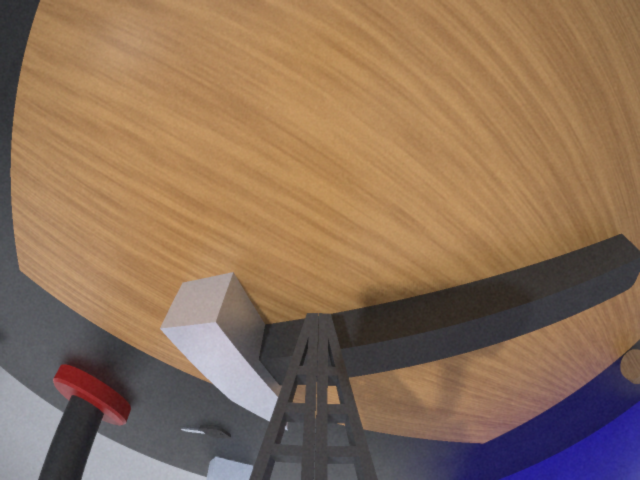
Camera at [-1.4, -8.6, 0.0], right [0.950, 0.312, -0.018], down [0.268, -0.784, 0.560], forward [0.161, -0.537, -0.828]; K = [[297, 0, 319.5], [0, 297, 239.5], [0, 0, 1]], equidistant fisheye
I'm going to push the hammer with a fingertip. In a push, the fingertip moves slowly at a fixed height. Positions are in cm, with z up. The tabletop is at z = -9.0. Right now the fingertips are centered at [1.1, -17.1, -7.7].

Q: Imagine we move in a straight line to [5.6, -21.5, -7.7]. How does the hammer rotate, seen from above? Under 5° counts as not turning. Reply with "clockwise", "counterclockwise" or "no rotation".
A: clockwise

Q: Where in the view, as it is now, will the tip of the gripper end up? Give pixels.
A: [372, 383]

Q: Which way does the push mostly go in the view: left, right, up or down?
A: down

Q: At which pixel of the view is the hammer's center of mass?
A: [267, 357]
